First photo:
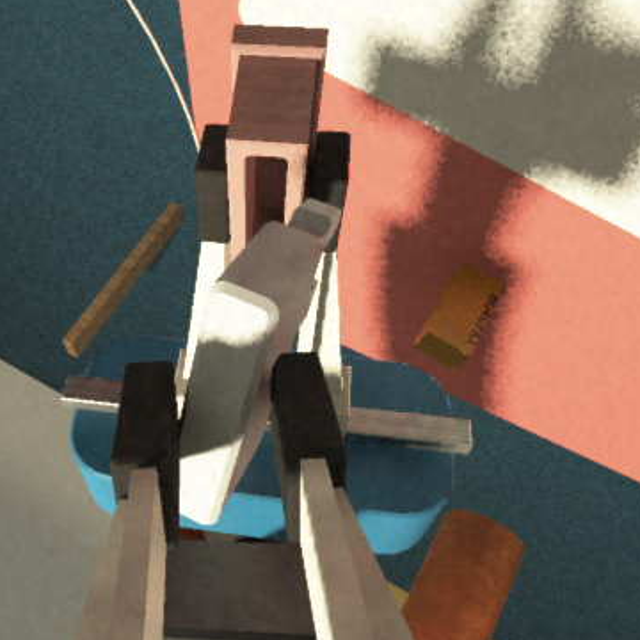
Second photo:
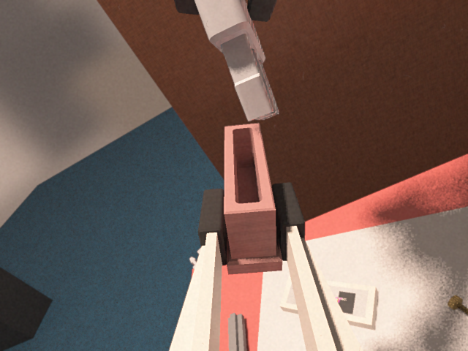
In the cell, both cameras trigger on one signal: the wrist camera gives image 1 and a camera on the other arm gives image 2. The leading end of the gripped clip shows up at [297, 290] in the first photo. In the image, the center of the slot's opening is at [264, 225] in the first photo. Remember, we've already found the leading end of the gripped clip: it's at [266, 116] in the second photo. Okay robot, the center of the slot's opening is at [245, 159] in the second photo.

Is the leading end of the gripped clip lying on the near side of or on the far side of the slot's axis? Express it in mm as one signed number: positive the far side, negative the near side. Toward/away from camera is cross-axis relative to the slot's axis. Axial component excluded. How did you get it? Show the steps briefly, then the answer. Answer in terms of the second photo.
The second photo: leading end at [266, 116], slot at [245, 159]
The first photo: leading end at [297, 290], slot at [264, 225]
Let g be the gap along the axis, d the offset away from the second photo's camera, and s the offset to the right in the second photo
s ≈ 6.8 mm
In the second photo it looks 11.0 mm out along the axis: 0.82 g + 0.57 d - 0.03 s = 11.0
In the first photo it looks 10.1 mm out along the axis: 0.83 g - 0.56 d = 10.1
Solving: g = 12.9 mm, d = 1.1 mm
So: 1.1
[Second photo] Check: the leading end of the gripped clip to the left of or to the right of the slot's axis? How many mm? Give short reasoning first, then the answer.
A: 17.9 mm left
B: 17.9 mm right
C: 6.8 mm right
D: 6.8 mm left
Leading end at [266, 116], slot at [245, 159]
Gap along the axis ≈ 12.9 mm
Pushed straight in, it lands at [267, 155]
Its miss has a component of 23.0 px right
Scale that way ≈ 3.37 px/mm
Offset = 23.0 / 3.37 = 6.8 mm
So: C
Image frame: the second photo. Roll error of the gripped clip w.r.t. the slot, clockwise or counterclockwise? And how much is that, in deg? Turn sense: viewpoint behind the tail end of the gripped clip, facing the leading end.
6° clockwise
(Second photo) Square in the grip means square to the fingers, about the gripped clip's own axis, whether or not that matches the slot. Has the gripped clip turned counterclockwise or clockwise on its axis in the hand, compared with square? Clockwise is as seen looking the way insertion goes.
clockwise
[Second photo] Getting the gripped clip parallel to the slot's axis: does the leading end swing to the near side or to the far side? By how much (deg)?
30° to the far side
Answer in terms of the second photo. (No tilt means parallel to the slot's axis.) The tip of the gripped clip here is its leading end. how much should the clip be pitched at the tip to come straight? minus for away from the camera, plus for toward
-30°
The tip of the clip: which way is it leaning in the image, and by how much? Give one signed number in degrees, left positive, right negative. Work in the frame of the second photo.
-17°
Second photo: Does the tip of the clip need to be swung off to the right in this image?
No.
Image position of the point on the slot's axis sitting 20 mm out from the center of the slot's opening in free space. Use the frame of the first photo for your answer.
[252, 326]
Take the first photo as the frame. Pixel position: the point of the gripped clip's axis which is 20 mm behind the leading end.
[255, 353]
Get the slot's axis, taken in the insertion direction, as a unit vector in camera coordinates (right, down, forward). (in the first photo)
[0.14, -0.89, 0.44]
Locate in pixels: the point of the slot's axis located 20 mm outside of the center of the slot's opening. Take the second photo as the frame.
[239, 95]
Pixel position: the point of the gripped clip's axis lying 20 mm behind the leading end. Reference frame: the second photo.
[240, 44]
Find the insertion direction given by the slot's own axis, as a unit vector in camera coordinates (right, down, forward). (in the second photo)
[0.10, 0.78, 0.62]
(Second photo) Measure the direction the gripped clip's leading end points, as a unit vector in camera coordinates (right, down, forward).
[0.35, 0.93, 0.11]
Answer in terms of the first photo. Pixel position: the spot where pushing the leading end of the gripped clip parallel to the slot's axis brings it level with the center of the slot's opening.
[303, 226]
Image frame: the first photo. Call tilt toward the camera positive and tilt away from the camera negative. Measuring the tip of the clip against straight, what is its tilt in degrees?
-30°
